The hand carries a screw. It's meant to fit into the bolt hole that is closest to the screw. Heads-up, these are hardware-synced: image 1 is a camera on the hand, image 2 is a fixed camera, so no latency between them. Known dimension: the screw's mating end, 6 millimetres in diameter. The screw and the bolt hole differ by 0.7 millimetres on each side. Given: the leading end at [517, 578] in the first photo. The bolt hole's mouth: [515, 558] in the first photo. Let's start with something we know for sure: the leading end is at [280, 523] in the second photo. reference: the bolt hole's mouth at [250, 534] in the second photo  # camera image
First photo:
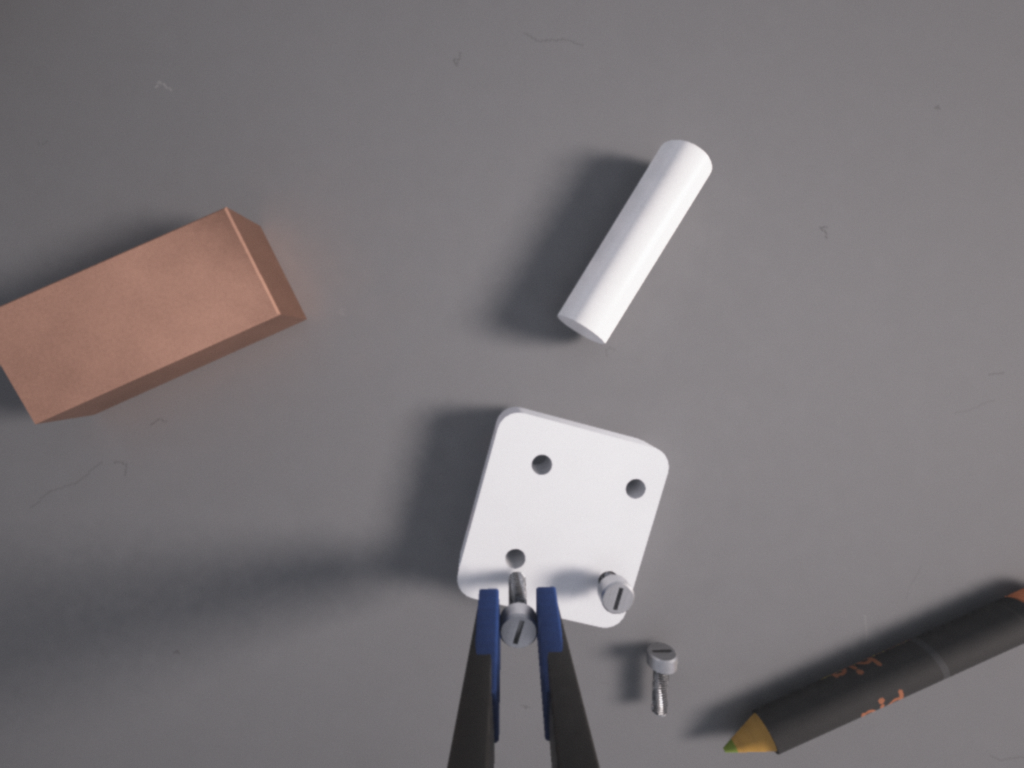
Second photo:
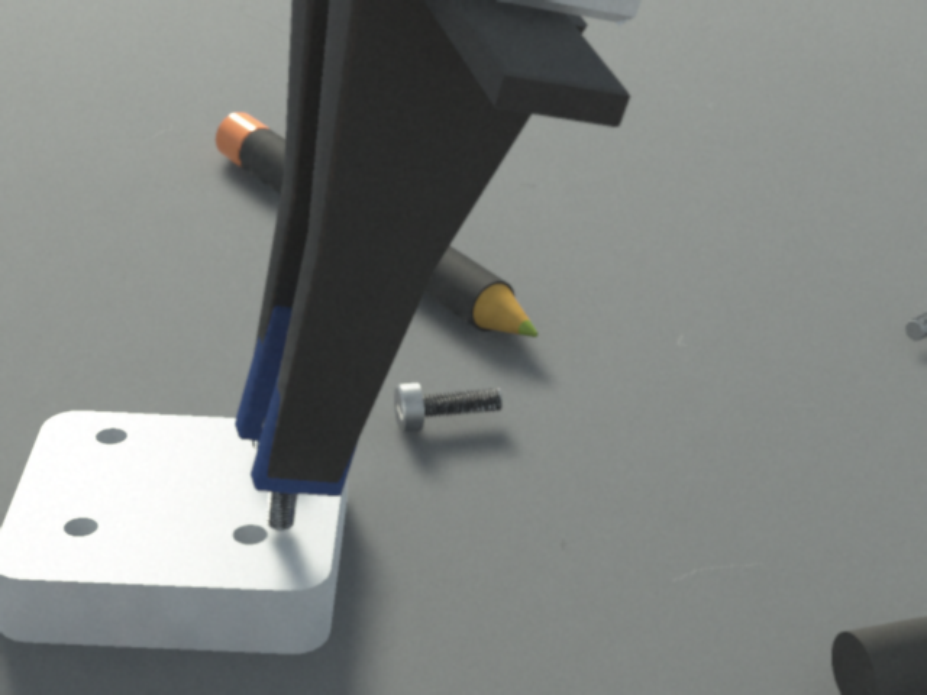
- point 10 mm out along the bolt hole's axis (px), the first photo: [517, 573]
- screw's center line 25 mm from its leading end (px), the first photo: [518, 632]
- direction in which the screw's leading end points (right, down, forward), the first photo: [-0.01, -0.16, 0.99]
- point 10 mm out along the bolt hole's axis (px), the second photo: [249, 494]
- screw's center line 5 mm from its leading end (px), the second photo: [282, 503]
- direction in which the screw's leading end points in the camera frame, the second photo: [-0.14, 0.85, 0.52]
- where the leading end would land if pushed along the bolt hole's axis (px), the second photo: [280, 529]
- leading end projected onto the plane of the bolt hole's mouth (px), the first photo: [516, 576]

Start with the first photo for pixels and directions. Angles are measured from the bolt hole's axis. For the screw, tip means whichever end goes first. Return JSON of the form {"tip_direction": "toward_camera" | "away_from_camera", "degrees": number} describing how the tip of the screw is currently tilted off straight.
{"tip_direction": "toward_camera", "degrees": 5}

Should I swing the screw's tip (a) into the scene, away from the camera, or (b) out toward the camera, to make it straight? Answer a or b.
a

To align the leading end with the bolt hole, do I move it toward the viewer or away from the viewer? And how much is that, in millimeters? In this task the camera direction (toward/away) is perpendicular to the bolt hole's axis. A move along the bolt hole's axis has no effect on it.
toward, 6.3 mm

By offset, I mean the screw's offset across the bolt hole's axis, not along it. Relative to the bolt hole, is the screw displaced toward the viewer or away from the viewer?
Away from the viewer
